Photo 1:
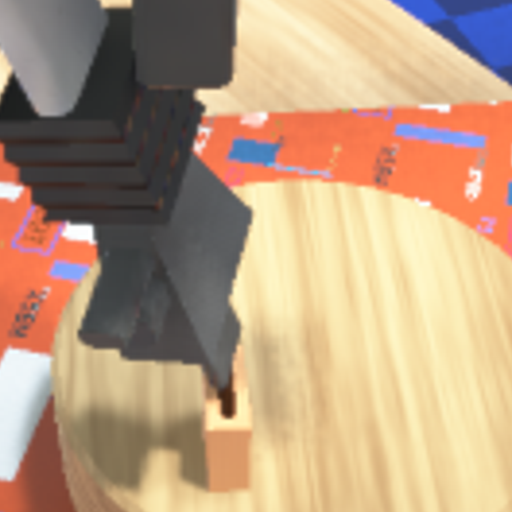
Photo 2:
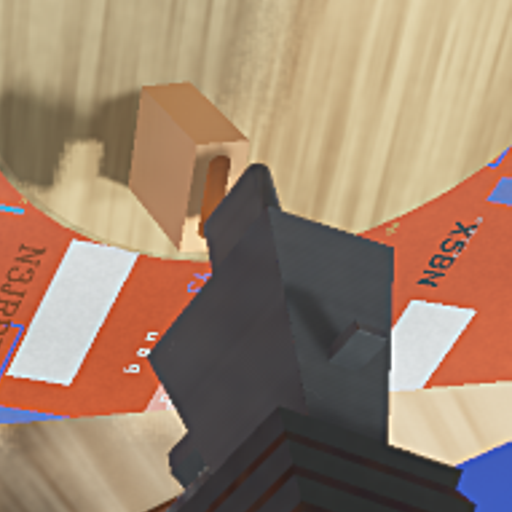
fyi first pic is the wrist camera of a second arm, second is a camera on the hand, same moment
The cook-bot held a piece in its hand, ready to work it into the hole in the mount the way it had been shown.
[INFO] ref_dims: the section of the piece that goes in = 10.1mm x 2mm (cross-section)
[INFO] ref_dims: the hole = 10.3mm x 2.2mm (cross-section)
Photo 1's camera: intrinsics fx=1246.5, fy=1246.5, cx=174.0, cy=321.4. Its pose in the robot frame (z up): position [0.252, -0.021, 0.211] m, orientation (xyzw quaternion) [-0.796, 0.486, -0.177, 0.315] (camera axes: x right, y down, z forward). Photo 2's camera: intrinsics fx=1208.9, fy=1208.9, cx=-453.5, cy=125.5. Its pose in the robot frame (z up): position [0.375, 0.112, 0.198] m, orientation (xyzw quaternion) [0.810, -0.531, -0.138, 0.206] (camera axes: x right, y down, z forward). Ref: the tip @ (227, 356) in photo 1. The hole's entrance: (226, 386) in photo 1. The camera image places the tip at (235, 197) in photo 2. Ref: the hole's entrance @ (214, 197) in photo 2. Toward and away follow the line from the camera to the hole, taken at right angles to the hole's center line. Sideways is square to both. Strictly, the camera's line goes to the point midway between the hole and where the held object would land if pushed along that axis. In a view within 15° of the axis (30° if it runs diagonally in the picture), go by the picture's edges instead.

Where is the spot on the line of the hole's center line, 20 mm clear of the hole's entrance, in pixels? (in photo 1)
(226, 272)
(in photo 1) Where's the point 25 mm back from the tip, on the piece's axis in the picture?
(163, 234)
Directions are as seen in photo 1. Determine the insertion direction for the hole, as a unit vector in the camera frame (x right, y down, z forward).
[0.03, 0.67, 0.74]
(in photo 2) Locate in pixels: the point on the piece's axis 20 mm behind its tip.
(270, 339)
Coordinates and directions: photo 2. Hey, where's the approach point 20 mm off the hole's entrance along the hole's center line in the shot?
(320, 316)
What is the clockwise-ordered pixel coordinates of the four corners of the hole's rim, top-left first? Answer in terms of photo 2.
(210, 157), (232, 155), (217, 237), (196, 239)
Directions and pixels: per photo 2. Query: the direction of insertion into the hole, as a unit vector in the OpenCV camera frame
[0.00, -0.48, 0.88]
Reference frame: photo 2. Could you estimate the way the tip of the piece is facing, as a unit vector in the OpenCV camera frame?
[0.28, -0.58, 0.76]
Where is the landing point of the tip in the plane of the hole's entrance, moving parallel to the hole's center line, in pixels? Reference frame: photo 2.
(219, 181)
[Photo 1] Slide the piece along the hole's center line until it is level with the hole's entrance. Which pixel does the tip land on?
(227, 373)
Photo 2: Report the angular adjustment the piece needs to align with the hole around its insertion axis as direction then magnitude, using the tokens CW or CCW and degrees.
CCW 19
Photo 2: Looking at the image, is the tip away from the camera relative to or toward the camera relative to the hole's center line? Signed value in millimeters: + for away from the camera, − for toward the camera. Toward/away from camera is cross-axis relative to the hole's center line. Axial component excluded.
-1.4
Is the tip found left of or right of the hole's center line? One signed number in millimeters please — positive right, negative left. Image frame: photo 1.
0.1
